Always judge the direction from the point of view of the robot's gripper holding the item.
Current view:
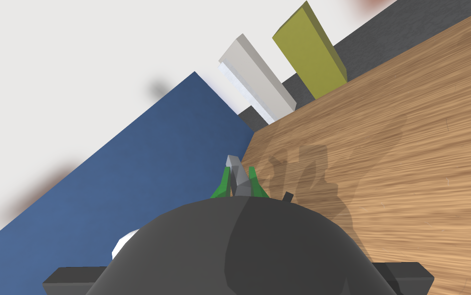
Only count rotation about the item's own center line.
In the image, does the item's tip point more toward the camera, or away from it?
away
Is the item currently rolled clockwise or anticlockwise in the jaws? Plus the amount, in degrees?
15 degrees clockwise
